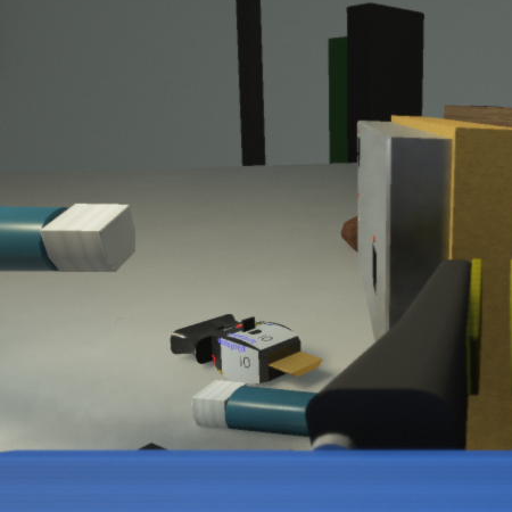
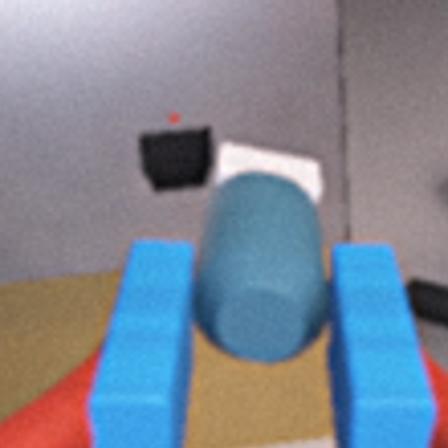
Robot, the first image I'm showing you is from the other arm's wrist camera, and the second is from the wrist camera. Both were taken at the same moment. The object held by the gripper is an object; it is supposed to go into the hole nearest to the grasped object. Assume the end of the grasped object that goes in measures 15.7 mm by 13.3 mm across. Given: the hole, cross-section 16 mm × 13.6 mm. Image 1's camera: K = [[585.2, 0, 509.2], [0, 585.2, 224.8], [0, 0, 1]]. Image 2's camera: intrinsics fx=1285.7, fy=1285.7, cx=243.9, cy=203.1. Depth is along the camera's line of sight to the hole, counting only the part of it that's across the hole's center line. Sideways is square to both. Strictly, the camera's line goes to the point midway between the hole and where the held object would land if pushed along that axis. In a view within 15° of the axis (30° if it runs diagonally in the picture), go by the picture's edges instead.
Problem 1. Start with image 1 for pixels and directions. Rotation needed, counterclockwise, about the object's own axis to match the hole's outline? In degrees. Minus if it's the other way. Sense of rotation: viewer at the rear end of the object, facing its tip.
15
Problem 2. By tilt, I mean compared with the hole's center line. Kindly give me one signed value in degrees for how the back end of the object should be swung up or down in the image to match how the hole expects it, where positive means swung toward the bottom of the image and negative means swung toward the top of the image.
+2°
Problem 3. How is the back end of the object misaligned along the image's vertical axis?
Tilted up
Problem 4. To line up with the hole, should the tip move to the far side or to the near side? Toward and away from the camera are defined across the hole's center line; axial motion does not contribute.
Far side
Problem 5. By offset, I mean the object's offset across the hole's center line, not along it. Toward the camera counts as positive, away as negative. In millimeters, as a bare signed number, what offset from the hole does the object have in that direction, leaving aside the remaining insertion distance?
9.7
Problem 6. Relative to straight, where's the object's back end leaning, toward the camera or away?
It's leaning away from the camera.
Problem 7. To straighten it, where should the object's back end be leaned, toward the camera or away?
It should be leaned toward the camera.
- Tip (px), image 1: [121, 239]
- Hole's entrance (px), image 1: [374, 268]
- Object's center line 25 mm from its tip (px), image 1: [18, 238]
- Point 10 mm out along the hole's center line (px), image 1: [341, 269]
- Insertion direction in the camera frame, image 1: [0.96, -0.01, 0.30]
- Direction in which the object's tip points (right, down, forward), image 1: [0.99, 0.01, 0.12]
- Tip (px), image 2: [261, 191]
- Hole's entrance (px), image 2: [177, 160]
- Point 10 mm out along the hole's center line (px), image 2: [183, 173]
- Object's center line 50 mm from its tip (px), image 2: [260, 312]
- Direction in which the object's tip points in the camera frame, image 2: [0.01, -0.32, 0.95]
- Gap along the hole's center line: 66.4 mm
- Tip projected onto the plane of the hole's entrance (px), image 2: [205, 102]
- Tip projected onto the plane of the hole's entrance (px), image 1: [376, 235]
